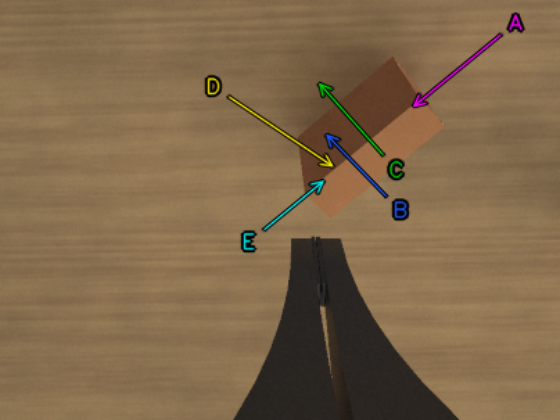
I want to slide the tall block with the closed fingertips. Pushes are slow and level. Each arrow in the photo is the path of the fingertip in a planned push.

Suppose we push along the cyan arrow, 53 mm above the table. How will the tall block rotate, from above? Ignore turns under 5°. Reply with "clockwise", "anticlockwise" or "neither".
neither
